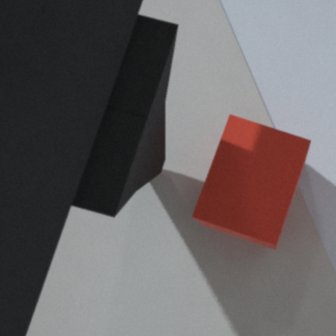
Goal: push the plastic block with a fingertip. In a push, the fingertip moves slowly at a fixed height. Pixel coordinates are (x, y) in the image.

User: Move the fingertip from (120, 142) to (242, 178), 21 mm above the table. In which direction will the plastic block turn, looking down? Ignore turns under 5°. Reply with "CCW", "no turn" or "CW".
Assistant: no turn
